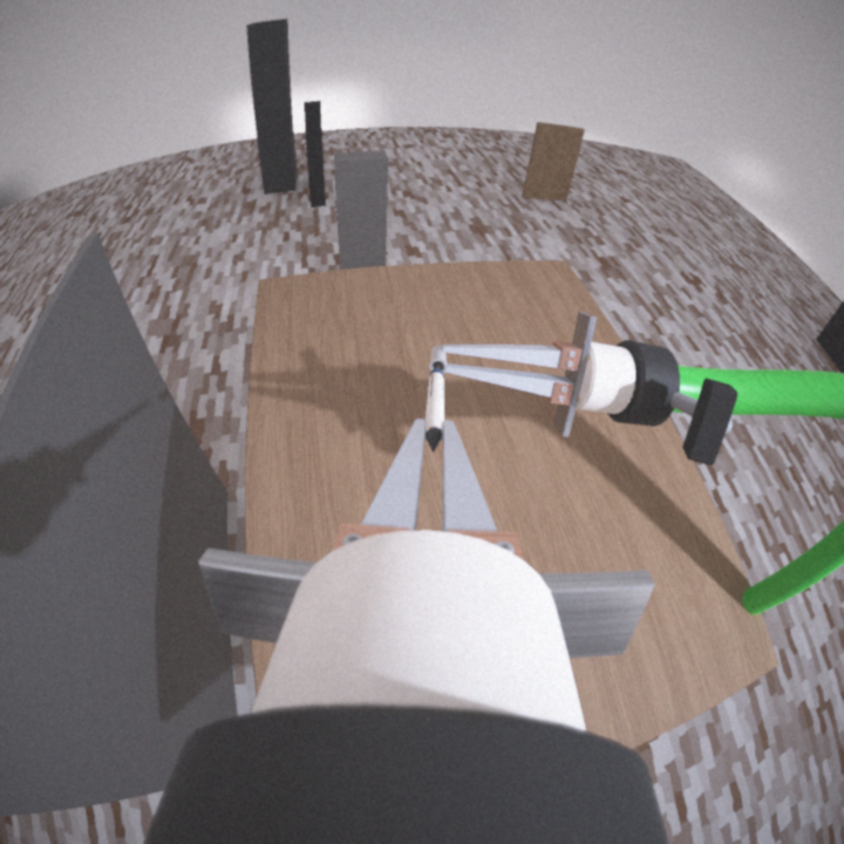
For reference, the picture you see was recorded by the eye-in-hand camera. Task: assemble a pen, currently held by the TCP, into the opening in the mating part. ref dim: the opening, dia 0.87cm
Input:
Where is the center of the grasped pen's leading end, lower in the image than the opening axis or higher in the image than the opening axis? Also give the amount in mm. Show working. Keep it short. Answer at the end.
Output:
Leading end at x=436, y=374, opening at x=438, y=366
Gap along the axis ≈ 38.3 mm
Pushed straight in, it lands at x=437, y=359
Its miss has a component of 7.8 px up in the image
Scale that way ≈ 1.42 px/mm
Offset = 7.8 / 1.42 = 5.5 mm
So: Higher, 5.5 mm
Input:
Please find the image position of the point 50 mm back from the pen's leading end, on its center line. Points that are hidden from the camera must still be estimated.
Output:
x=435, y=401
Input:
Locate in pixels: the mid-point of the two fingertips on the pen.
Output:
x=434, y=427
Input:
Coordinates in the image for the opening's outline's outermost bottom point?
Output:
x=438, y=373
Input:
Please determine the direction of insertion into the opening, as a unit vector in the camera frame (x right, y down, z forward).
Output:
[0.04, -0.37, 0.93]
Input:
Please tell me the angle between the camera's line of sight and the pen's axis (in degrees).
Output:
16°
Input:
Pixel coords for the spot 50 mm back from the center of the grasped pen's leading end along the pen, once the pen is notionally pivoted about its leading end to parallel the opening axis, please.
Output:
x=435, y=401
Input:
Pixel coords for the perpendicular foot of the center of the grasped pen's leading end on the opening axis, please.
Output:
x=437, y=383
